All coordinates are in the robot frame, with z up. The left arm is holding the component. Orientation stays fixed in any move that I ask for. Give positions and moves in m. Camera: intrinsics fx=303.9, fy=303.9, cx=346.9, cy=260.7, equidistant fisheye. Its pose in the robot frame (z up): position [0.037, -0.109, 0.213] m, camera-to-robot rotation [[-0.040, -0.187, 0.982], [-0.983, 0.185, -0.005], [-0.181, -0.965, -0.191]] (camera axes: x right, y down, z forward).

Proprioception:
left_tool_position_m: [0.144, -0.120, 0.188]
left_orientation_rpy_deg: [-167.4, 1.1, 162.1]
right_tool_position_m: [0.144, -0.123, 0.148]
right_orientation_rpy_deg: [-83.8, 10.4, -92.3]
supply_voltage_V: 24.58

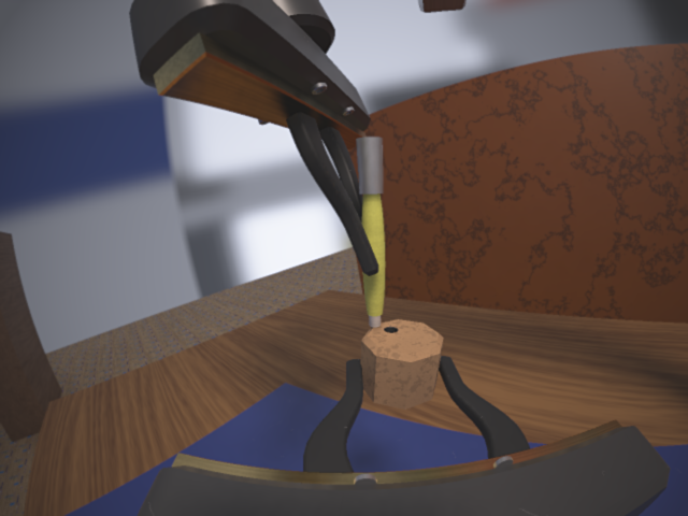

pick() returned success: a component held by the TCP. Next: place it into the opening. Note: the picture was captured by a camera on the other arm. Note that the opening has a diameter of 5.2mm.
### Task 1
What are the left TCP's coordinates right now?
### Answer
[0.144, -0.120, 0.188]

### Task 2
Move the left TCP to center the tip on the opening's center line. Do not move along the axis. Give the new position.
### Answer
[0.142, -0.126, 0.187]

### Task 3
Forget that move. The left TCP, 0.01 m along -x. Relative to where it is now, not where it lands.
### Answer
[-0.010, 0.000, 0.000]
